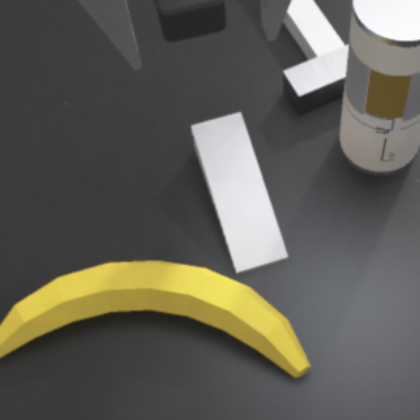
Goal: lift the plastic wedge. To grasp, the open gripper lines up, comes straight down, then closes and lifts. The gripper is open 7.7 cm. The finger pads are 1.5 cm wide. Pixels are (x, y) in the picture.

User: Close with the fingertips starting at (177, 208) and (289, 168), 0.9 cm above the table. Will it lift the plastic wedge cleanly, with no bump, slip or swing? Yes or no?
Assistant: Yes
